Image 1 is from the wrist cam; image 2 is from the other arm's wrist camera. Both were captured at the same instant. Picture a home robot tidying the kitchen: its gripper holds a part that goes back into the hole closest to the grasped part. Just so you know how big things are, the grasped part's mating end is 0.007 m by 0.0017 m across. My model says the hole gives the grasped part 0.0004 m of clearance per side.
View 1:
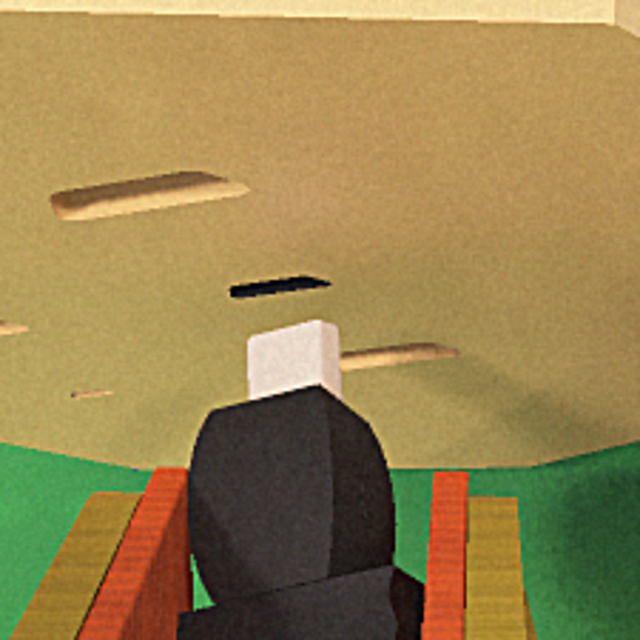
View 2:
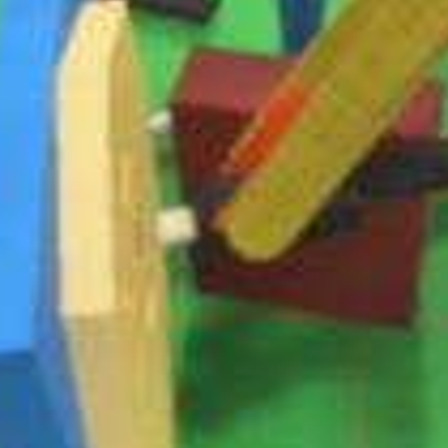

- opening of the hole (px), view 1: (275, 286)
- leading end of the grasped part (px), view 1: (288, 332)
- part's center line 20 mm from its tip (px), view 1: (297, 611)
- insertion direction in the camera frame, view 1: [-0.04, -0.93, 0.36]
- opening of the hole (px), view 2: (139, 238)
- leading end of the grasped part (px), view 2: (160, 228)
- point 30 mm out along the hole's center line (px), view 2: (303, 226)
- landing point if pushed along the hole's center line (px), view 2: (139, 230)
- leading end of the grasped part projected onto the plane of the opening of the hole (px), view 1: (290, 281)

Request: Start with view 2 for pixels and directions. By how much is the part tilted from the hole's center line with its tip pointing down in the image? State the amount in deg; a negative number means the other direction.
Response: +9

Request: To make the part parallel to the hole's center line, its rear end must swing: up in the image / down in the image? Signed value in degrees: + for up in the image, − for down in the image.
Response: -9

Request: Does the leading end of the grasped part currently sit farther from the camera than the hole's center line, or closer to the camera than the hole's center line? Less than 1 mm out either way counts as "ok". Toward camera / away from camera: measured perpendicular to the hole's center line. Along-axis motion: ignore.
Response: ok

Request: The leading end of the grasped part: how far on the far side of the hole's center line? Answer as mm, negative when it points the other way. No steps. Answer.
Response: +0.5

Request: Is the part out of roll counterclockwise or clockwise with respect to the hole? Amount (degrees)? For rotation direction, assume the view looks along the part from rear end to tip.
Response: 0 degrees

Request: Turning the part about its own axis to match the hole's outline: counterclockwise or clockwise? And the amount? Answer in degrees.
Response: 0 degrees
